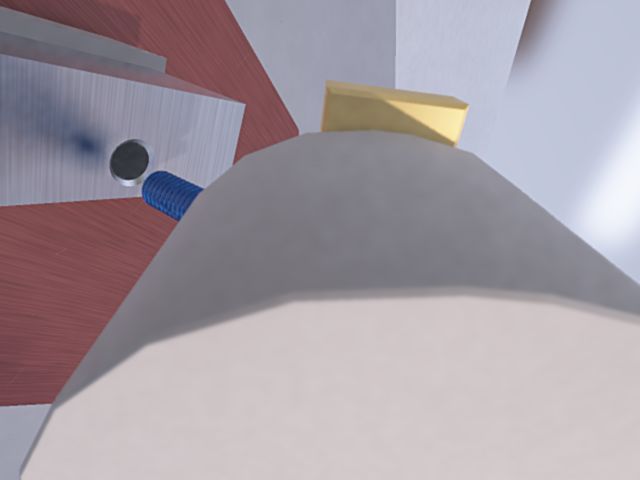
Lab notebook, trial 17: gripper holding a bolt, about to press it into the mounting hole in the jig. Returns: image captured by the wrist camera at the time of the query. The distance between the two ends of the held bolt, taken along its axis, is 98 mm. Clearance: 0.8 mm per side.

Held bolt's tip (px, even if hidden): (158, 188)
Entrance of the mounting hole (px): (133, 163)
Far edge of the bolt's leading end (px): (171, 195)
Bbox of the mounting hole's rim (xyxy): [114, 143, 151, 181]
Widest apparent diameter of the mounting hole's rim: 40 px
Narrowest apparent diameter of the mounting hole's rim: 36 px
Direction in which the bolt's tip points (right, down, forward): [-0.81, -0.37, 0.46]

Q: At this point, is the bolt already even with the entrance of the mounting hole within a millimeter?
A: No
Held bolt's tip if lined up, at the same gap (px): (167, 182)
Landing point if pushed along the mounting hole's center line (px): (124, 168)
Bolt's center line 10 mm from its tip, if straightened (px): (174, 197)

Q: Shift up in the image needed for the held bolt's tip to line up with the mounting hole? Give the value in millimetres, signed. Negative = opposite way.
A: +3.9

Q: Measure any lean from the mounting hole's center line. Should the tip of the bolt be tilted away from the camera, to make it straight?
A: No

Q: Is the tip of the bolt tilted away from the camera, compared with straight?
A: Yes

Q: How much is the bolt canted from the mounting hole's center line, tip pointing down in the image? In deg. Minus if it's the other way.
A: +2.8
